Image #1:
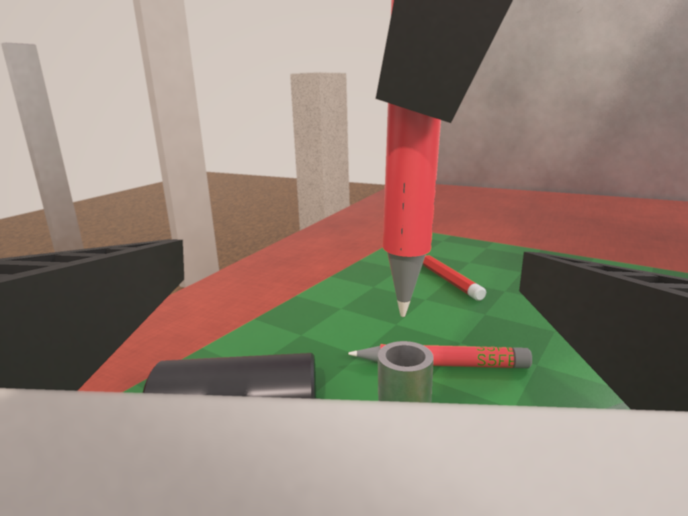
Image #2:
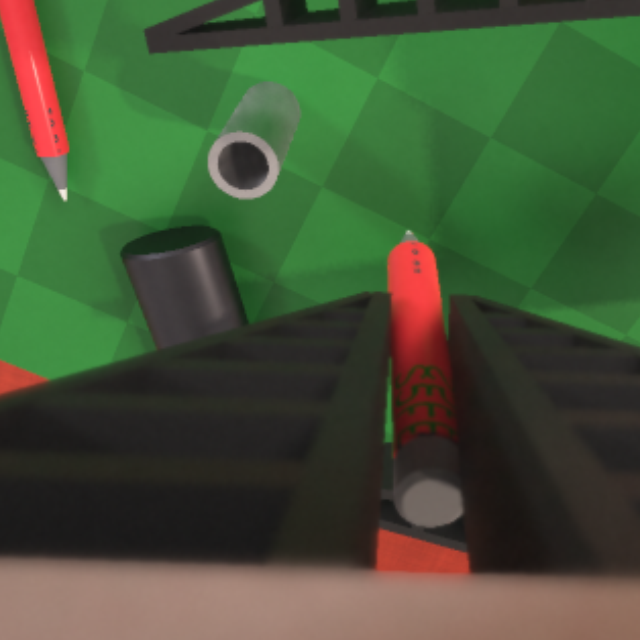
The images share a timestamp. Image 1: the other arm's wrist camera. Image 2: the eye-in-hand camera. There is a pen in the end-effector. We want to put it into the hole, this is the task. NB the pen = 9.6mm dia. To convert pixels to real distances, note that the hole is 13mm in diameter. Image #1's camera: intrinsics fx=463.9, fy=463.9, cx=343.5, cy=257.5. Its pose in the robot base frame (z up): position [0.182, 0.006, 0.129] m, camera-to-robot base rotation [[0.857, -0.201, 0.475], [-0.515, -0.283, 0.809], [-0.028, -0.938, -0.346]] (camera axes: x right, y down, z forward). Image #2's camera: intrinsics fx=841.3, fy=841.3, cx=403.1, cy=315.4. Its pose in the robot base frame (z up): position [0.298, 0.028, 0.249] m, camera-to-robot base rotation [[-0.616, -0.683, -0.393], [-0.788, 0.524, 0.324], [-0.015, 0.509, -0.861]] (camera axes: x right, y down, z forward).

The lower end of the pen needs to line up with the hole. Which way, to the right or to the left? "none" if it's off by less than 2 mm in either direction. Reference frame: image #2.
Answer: Left
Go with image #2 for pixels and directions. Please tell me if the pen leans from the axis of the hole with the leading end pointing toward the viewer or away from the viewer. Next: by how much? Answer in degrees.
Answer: Away, 3°
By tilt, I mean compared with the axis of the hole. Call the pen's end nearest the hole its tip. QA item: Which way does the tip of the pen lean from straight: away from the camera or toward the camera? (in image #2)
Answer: The tip leans 3° away from the camera.
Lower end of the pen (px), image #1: (402, 315)
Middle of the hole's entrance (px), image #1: (405, 355)
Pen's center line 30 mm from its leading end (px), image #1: (410, 177)
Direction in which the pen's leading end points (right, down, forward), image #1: [0.00, 0.92, 0.39]
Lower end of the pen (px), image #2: (408, 232)
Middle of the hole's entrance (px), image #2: (243, 166)
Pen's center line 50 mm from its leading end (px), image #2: (419, 351)
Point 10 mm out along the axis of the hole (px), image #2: (235, 180)
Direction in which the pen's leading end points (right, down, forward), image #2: [-0.03, -0.48, 0.88]
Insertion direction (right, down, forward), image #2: [0.02, -0.51, 0.86]
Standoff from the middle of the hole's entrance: 36 mm
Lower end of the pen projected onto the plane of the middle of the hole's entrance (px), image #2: (410, 171)
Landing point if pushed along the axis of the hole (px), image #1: (400, 450)
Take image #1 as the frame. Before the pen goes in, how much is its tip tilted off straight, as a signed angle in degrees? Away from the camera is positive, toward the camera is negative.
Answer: +2°
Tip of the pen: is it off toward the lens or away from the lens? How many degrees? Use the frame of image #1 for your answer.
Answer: Away from the lens, 2°
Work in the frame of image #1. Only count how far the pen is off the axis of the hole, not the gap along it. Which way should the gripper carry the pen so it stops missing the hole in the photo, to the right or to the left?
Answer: It should carry it to the right.
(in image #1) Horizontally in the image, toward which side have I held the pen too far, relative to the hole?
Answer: The left.
